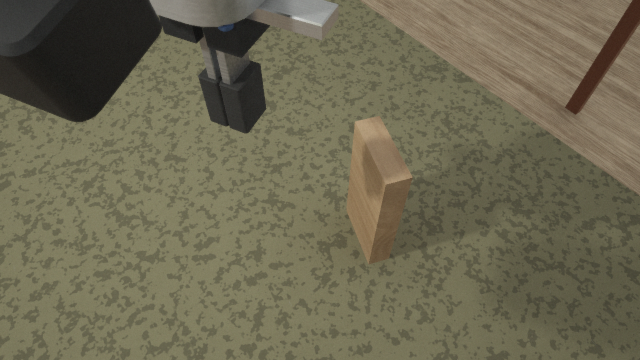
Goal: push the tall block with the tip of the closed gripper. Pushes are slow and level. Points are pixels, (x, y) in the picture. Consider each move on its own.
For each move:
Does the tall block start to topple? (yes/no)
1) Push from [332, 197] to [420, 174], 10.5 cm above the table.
yes
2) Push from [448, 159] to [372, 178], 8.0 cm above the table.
yes
